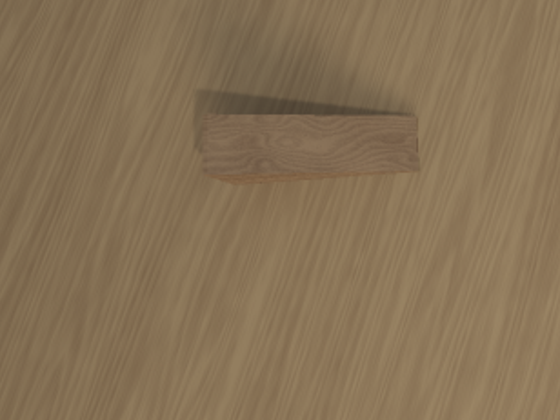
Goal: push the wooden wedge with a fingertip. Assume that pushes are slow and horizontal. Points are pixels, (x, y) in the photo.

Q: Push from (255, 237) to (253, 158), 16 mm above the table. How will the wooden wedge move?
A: It slides, and turns clockwise by about 20° (seen from above).
